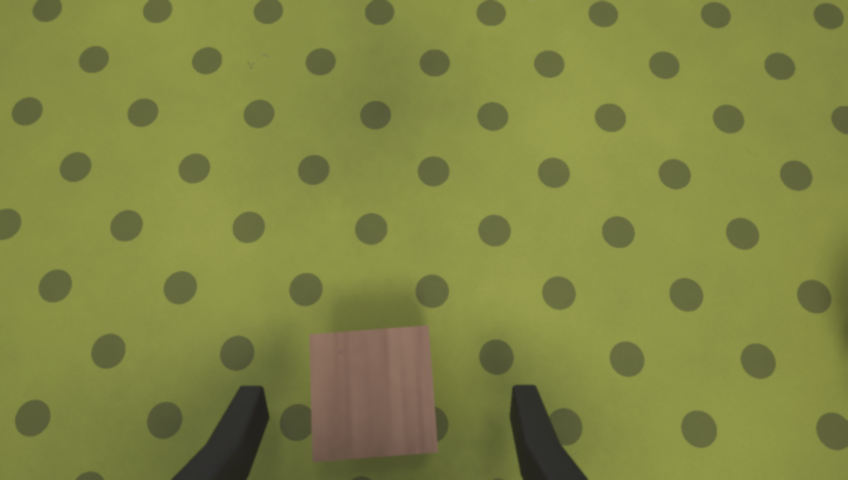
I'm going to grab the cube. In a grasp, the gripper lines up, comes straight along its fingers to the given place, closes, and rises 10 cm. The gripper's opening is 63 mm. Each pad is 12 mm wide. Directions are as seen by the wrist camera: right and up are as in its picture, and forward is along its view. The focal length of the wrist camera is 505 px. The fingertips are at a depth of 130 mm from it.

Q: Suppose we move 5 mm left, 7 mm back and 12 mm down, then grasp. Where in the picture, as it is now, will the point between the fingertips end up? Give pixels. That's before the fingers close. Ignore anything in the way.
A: [366, 462]

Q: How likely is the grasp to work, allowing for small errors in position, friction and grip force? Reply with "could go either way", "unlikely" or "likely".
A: unlikely

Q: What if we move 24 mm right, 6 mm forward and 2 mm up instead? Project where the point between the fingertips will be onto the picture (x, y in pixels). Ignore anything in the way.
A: [477, 387]

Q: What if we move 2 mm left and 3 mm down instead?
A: [380, 413]

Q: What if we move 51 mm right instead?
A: [585, 402]
